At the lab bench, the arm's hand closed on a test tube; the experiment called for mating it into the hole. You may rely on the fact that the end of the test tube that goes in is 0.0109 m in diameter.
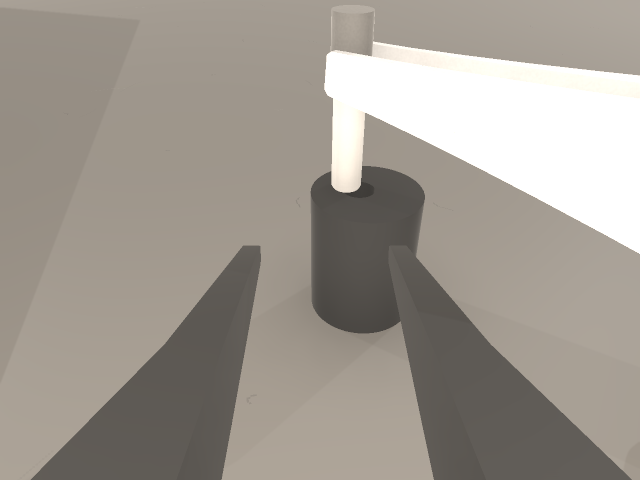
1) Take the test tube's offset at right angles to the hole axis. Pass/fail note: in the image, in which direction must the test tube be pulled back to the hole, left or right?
Right
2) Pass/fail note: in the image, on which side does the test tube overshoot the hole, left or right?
Left
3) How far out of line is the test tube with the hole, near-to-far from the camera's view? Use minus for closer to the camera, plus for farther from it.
+2.1 mm
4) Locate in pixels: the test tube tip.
(345, 185)
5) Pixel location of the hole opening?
(358, 189)
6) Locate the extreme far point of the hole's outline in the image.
(359, 181)
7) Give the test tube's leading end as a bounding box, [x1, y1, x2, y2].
[332, 179, 359, 192]
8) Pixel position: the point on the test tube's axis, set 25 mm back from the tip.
(348, 121)
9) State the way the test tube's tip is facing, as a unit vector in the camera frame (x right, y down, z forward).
[-0.01, 0.81, 0.58]
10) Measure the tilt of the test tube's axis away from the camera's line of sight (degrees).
61°
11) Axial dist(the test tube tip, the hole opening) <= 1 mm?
Yes
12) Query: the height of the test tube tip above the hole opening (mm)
0.1 mm
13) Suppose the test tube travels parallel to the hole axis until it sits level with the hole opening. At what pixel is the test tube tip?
(345, 186)
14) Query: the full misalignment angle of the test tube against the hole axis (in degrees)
0°
